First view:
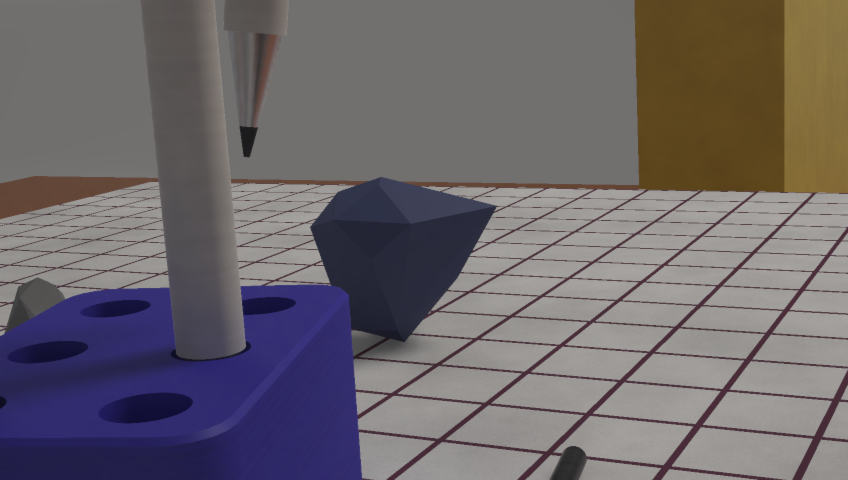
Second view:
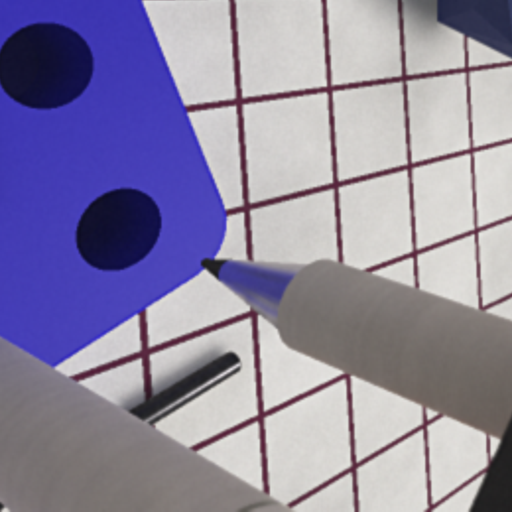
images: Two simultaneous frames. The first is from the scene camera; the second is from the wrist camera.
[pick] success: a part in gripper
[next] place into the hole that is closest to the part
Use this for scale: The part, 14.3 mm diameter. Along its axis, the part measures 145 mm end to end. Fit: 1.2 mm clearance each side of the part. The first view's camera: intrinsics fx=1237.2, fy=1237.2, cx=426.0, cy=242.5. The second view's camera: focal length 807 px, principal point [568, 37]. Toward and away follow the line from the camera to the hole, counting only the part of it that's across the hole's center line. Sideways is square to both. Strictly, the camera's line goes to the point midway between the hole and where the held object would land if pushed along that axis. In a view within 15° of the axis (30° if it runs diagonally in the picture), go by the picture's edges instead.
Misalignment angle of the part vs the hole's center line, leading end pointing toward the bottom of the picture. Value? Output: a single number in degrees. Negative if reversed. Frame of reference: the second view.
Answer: -2

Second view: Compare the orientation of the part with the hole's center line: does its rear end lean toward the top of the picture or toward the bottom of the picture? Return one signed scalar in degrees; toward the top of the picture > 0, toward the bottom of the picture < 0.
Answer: -2

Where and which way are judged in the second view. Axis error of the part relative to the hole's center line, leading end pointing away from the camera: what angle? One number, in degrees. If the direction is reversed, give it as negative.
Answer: -8

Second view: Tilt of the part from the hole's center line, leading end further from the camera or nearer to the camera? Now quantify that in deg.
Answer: Nearer, 8°

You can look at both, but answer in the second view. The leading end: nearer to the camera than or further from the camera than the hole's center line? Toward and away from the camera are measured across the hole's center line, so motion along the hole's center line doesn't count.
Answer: Nearer

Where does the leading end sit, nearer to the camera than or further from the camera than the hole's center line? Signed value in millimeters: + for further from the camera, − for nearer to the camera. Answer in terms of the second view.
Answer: -0.8
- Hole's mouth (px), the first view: [260, 305]
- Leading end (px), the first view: [246, 156]
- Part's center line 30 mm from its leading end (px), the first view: [255, 24]
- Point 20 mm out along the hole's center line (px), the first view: [253, 222]
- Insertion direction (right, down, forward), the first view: [0.06, 0.98, 0.20]
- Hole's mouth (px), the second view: [120, 229]
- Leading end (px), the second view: [204, 262]
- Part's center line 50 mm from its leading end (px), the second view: [419, 344]
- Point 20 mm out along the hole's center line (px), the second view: [168, 243]
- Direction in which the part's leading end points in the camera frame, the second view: [-0.85, -0.09, 0.52]
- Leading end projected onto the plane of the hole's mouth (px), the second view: [113, 234]
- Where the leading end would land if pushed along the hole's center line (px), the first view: [260, 307]
